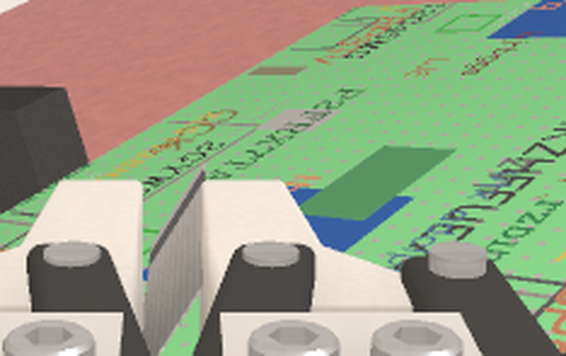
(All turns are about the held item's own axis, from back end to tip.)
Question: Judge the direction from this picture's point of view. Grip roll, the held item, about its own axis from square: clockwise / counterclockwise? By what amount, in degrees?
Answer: 31.2° clockwise
